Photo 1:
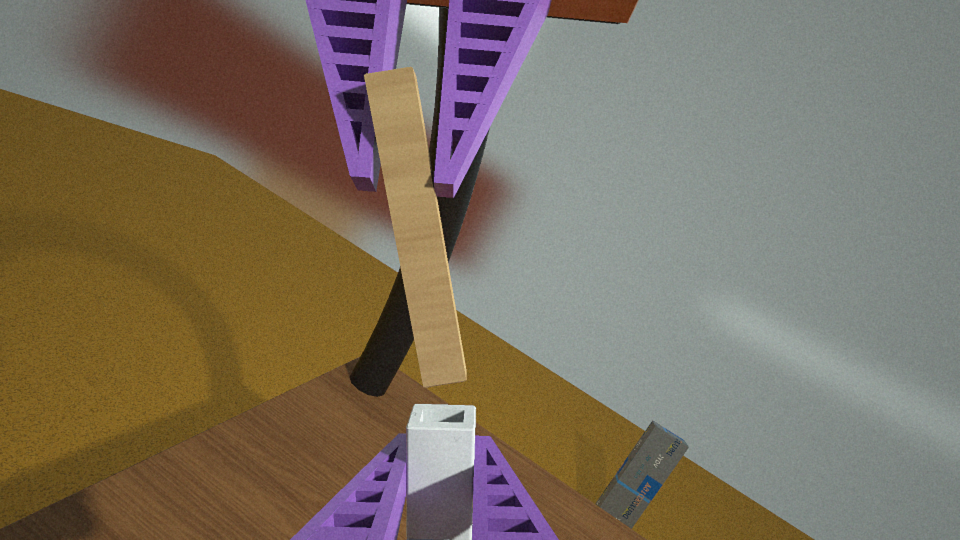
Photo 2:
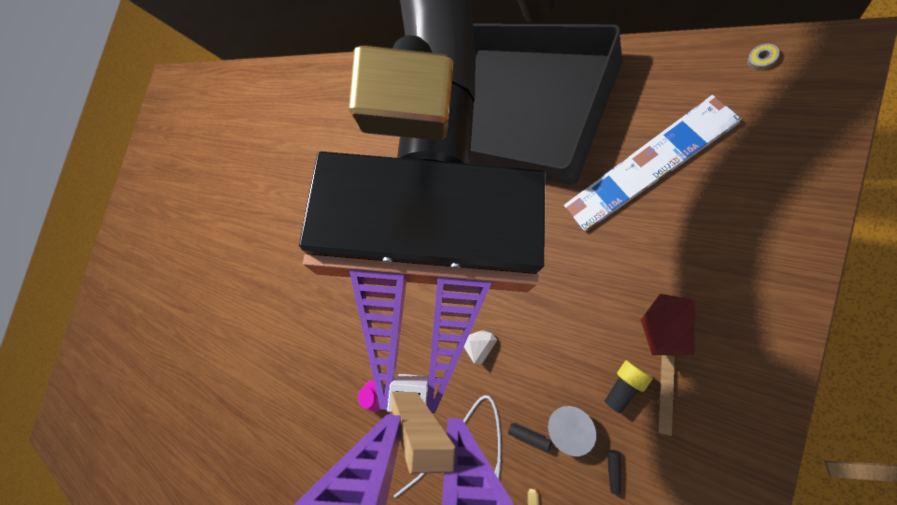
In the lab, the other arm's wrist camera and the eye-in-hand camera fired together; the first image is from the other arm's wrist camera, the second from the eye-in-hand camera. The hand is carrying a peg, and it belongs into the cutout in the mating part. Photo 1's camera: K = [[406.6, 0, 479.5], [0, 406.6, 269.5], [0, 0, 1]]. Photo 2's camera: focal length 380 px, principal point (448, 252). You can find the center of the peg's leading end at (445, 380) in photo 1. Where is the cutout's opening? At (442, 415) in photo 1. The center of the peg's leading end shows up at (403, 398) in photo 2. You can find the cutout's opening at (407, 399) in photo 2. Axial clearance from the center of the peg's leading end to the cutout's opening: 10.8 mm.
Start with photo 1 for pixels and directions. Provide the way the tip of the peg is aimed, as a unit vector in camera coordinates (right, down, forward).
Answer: [0.15, 0.97, 0.16]
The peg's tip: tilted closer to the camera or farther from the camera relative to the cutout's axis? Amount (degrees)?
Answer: Closer, 1°
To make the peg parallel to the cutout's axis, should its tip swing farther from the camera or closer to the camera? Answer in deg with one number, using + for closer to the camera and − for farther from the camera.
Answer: -1
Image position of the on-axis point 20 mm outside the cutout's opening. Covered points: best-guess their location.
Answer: (443, 342)
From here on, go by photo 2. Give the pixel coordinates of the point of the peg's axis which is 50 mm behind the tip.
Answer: (419, 432)
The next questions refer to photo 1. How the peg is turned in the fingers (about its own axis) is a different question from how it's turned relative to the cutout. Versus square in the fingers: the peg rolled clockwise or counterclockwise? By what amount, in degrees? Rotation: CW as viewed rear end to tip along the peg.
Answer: 0°
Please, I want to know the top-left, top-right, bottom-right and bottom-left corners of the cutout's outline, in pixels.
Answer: (423, 408), (464, 410), (463, 422), (419, 421)
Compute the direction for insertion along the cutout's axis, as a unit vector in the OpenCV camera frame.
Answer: [-0.03, 0.98, 0.17]
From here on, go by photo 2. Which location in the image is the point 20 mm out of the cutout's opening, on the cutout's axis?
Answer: (403, 408)
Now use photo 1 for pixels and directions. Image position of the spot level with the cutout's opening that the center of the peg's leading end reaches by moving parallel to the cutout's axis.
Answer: (445, 419)
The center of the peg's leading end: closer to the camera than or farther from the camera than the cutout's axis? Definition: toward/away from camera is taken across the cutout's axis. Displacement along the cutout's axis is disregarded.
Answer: Closer
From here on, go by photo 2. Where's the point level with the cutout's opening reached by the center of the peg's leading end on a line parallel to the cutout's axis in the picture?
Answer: (406, 394)
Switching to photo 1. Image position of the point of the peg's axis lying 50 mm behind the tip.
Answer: (409, 180)
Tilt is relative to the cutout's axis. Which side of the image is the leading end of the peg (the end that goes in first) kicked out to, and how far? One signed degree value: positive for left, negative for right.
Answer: -11°
